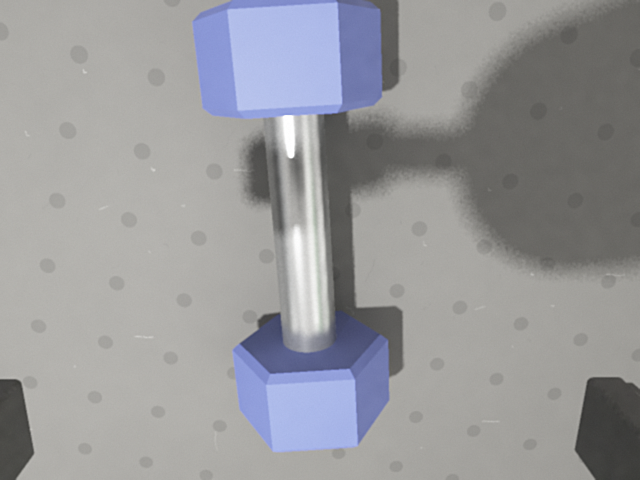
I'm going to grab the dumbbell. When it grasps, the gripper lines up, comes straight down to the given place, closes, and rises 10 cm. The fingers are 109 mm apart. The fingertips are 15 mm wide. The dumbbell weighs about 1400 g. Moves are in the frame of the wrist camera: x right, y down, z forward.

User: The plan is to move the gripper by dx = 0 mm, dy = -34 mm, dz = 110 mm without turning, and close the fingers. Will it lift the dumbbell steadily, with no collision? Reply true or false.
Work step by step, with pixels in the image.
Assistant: Open fingertips: (178, 240) and (447, 241)
Their height above the table: 40 mm
Way in: clear.
The fingers overlap it by 3 mm from their tips.
They meet a corner or a slope.
That's too steep for friction to hold.
Answer: false
